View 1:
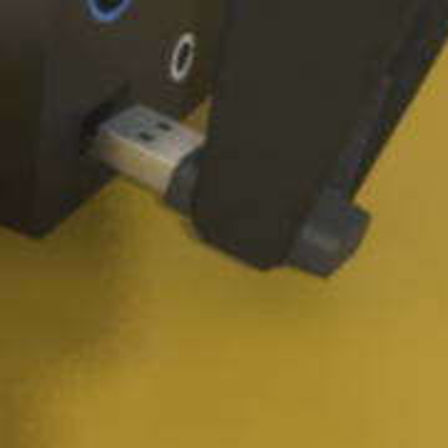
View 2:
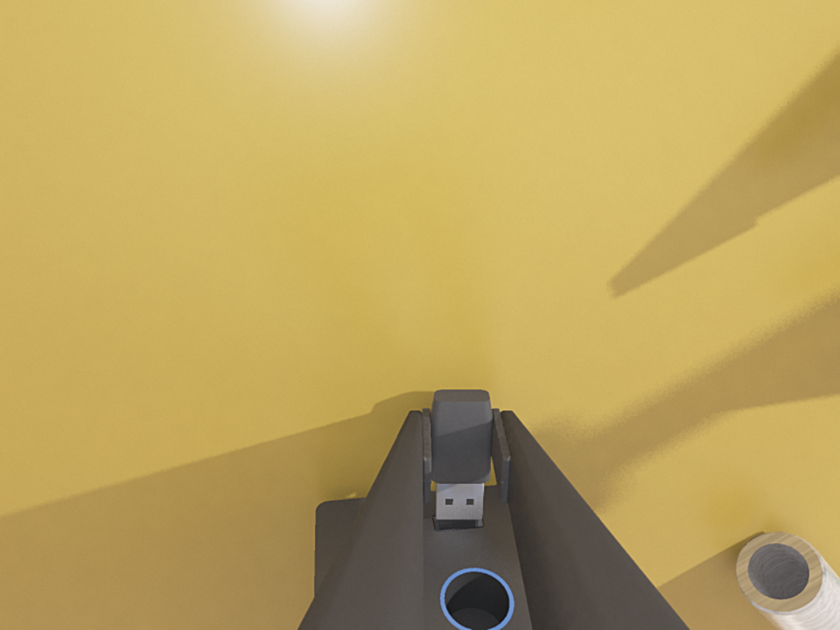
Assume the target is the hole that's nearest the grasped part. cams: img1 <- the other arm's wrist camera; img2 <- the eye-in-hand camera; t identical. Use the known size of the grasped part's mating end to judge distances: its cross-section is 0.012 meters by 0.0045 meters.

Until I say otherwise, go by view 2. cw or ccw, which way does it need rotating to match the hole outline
ccw
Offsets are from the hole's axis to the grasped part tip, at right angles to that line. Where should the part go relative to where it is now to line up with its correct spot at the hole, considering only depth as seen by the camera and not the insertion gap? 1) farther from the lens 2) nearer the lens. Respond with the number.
2
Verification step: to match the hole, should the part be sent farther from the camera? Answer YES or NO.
NO
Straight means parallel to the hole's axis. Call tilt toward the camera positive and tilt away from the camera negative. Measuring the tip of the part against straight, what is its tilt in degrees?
+8.7°
